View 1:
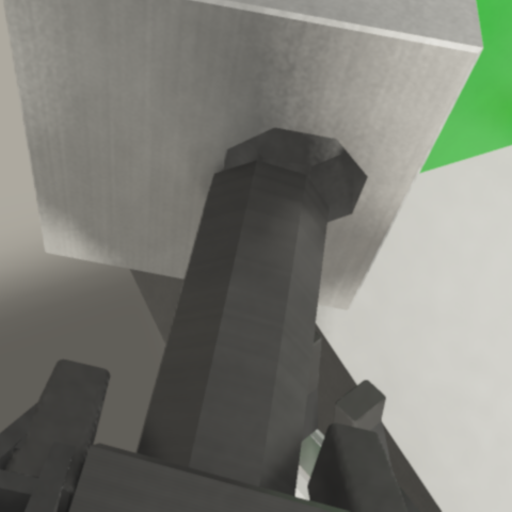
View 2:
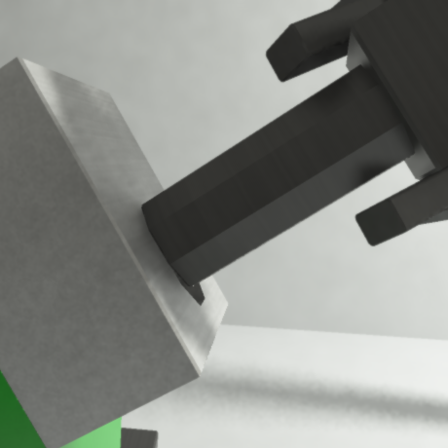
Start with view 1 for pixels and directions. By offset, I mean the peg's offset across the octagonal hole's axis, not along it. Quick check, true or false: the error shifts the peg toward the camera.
False
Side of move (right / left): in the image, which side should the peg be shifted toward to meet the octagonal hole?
Right
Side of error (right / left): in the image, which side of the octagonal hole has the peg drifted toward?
Left
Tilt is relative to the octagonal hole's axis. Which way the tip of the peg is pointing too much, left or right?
It points too much to the right.
